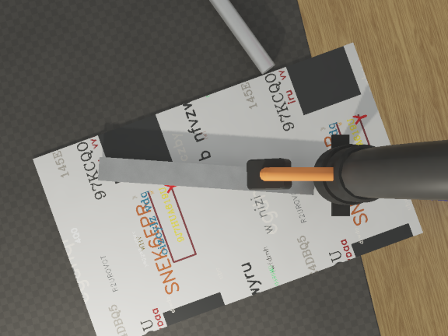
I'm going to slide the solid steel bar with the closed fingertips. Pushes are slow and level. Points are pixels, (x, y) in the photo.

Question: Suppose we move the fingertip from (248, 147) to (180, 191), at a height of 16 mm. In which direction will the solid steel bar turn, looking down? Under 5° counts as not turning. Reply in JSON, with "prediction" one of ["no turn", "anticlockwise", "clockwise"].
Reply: {"prediction": "no turn"}
